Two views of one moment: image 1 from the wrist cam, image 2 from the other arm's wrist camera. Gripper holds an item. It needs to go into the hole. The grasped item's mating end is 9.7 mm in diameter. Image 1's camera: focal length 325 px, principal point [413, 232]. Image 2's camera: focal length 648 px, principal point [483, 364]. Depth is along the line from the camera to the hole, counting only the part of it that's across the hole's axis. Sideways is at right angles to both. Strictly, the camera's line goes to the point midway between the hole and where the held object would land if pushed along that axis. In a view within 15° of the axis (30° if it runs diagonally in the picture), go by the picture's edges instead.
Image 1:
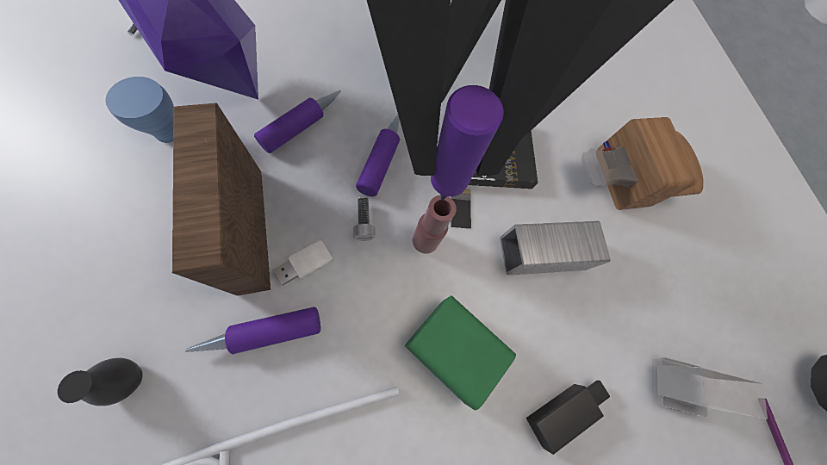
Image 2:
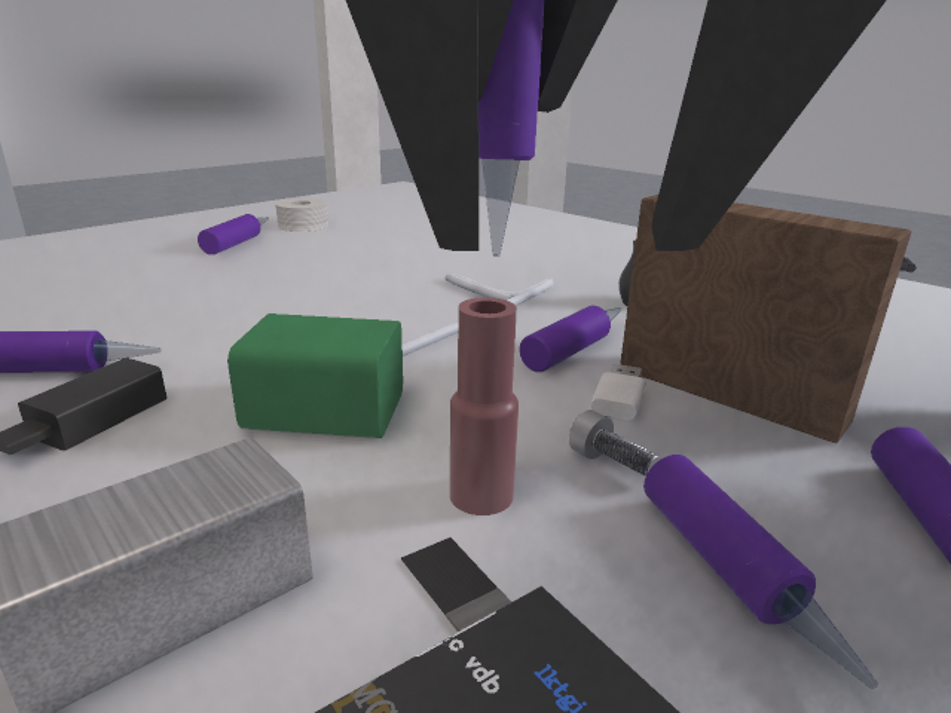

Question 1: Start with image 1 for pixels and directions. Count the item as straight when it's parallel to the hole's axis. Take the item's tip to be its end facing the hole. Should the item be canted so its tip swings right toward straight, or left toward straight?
Left
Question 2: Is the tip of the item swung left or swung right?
It's swung right.
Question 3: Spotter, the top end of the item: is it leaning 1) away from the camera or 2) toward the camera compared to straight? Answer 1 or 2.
2
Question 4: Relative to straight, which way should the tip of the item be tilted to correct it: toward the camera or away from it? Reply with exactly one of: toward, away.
toward
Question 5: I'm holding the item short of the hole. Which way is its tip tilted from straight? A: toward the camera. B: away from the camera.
B
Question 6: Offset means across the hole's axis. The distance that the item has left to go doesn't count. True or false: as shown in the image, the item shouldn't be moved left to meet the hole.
True
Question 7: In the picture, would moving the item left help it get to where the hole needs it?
No
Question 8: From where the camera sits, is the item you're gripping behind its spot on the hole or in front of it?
In front
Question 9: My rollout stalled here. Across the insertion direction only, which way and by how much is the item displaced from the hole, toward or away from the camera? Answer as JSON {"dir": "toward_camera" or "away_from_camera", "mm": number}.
{"dir": "toward_camera", "mm": 1.9}
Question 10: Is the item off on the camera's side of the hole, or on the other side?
the camera's side
